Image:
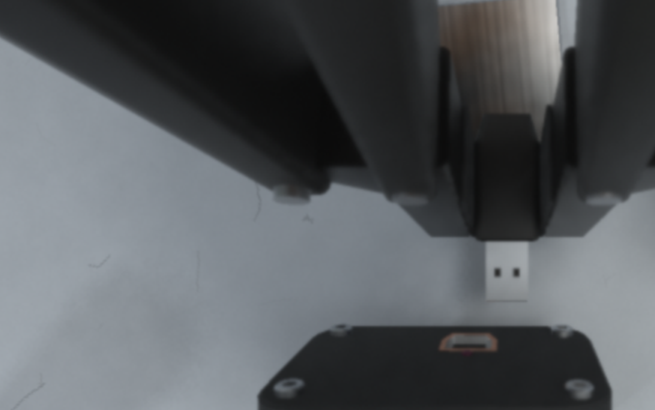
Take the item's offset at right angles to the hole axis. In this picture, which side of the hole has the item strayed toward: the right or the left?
It has strayed toward the right.
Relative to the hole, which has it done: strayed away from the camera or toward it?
away
